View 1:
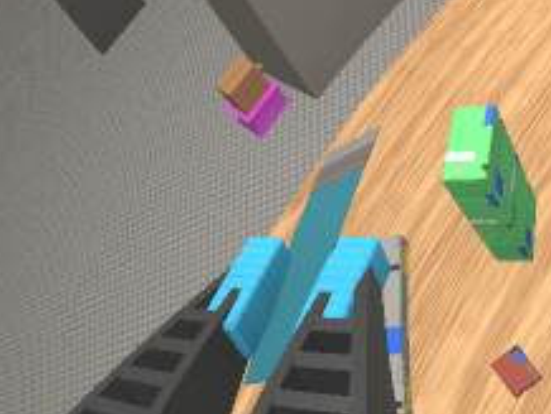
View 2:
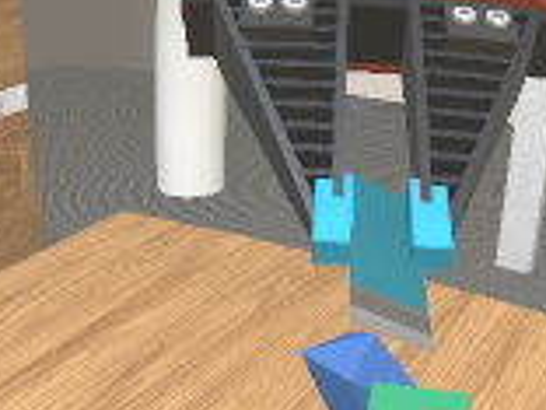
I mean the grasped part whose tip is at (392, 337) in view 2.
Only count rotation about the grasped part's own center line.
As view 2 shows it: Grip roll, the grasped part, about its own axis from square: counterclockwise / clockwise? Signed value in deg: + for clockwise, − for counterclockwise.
23.1

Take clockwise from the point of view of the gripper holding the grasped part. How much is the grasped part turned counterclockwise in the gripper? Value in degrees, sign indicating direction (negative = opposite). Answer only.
23.1

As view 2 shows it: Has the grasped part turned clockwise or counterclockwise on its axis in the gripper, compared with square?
Clockwise
